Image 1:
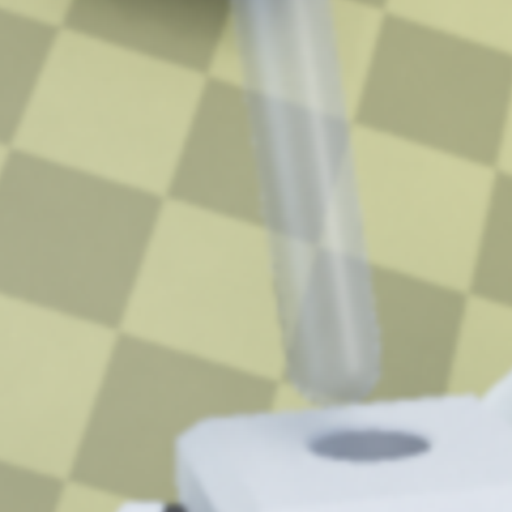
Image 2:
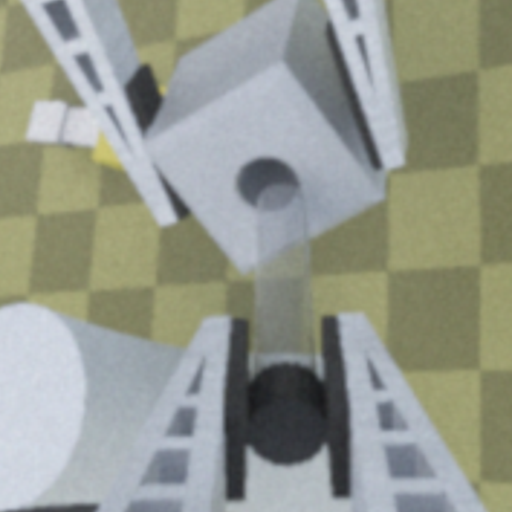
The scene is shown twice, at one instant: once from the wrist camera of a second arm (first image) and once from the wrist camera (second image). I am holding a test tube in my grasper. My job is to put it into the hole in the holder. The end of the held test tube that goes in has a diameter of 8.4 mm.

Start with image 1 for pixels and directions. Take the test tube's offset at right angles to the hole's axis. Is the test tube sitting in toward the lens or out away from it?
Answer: out
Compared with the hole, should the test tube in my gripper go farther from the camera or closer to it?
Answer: It should go closer to the camera.
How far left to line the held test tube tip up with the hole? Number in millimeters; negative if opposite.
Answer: -2.6
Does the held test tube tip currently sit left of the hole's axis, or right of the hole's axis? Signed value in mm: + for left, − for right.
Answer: 2.6
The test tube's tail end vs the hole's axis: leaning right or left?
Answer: Left
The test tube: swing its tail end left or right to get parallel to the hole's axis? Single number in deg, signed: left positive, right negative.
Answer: -7.0
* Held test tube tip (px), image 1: (340, 404)
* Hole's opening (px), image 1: (369, 441)
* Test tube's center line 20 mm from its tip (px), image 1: (307, 184)
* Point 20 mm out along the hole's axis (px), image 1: (365, 220)
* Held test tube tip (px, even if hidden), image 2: (281, 196)
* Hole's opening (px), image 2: (267, 185)
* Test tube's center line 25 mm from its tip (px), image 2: (283, 272)
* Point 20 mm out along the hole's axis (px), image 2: (253, 246)
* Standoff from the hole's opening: 3.2 mm
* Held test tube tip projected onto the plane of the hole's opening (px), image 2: (283, 187)
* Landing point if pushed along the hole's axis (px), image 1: (341, 438)
